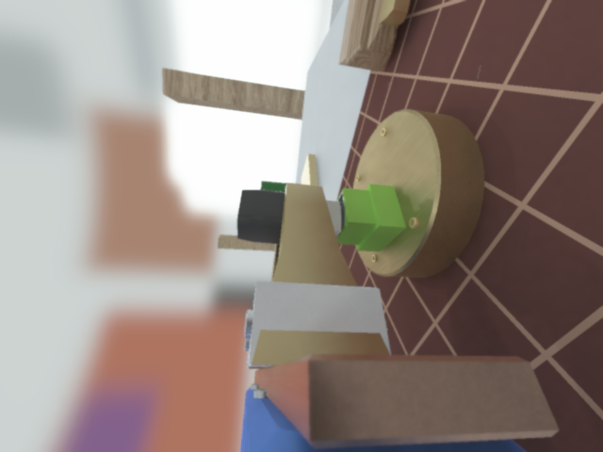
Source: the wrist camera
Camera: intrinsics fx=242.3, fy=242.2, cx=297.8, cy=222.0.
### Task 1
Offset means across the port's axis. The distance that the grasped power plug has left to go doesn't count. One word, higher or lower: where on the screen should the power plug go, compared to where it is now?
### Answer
higher
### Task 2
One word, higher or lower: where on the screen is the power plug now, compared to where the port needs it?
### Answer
lower
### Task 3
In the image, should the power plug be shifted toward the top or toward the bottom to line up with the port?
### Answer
Toward the top
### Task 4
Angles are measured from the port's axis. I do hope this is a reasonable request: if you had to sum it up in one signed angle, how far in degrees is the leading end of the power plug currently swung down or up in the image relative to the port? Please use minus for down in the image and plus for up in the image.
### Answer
-2°
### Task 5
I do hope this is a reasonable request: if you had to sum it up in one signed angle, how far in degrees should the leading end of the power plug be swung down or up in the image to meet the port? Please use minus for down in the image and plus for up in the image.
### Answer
+2°
